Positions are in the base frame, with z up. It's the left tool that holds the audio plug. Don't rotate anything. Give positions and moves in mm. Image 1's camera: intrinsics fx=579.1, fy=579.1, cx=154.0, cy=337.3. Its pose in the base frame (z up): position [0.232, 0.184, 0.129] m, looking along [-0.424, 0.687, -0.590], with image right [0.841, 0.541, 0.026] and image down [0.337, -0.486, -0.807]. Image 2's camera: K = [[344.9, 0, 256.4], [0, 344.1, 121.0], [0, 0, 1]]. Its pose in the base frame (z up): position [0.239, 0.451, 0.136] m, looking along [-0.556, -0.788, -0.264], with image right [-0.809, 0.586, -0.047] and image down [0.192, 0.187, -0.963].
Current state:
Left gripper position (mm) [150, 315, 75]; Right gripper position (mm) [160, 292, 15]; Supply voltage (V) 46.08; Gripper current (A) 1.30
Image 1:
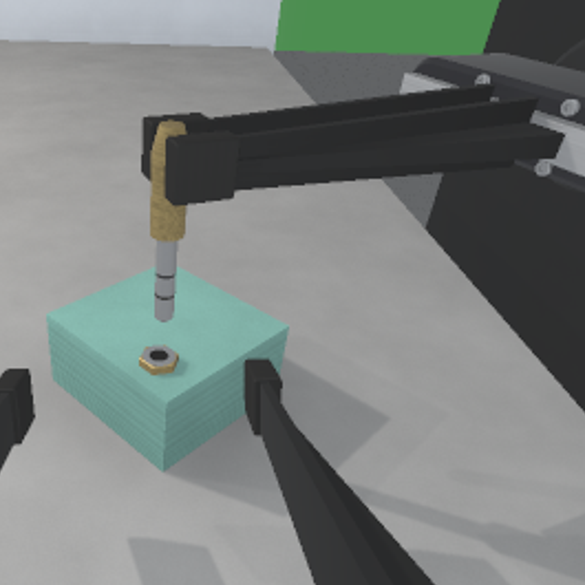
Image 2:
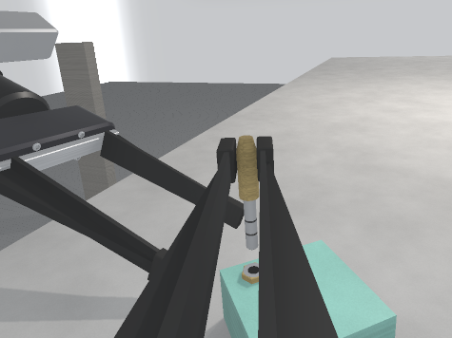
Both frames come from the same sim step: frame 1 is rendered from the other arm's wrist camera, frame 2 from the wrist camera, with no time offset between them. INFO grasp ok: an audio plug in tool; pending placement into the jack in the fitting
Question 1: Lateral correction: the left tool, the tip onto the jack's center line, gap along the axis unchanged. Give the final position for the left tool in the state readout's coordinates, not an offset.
[149, 314, 75]
